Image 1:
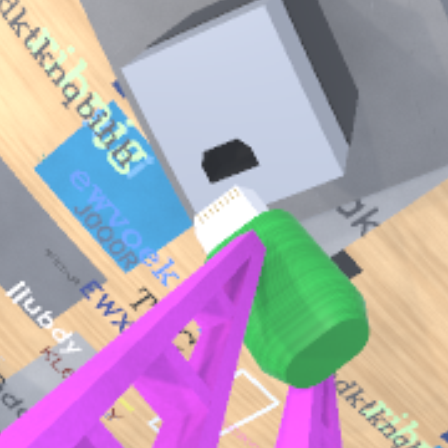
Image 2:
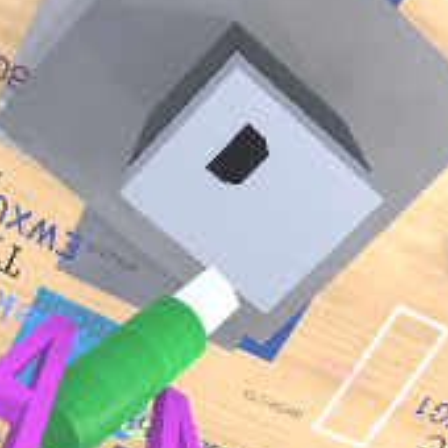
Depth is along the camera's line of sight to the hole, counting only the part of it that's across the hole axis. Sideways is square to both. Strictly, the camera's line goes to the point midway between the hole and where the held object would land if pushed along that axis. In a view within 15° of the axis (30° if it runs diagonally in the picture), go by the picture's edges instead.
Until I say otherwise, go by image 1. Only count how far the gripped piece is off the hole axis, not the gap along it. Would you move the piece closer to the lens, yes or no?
No
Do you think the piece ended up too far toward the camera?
Yes
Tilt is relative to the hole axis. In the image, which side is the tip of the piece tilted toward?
Left
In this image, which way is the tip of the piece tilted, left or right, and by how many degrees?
Left, 32 degrees
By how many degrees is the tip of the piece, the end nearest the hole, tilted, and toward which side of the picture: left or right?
32° to the left
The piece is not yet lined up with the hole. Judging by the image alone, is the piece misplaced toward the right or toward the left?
Toward the right
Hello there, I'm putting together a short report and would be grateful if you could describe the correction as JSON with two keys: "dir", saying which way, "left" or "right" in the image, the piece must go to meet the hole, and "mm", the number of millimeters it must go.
{"dir": "left", "mm": 5.7}
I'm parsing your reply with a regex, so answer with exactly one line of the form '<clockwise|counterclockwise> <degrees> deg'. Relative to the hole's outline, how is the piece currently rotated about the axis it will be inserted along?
counterclockwise 5 deg
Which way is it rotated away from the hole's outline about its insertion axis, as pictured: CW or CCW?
CCW
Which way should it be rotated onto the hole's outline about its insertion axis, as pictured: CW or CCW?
CW
